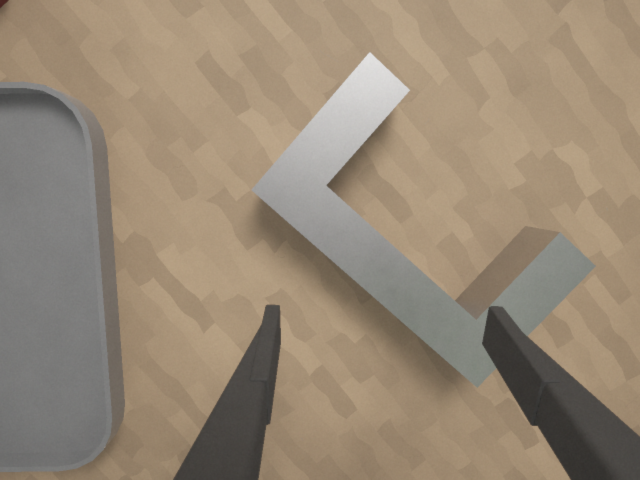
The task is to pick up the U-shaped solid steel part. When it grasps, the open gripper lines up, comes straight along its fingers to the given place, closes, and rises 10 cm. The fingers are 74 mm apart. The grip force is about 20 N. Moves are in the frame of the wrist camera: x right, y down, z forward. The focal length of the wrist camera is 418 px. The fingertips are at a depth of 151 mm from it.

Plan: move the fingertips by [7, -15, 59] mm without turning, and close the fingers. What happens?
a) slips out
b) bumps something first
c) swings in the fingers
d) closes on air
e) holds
a

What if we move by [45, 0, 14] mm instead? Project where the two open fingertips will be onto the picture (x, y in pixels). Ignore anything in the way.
[396, 316] and [583, 318]

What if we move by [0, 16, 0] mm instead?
[280, 369] and [484, 370]

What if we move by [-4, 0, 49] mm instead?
[281, 304] and [435, 305]

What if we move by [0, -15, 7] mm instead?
[282, 280] and [477, 282]

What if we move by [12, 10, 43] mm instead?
[315, 327] and [474, 328]

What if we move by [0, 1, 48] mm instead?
[290, 307] and [445, 308]
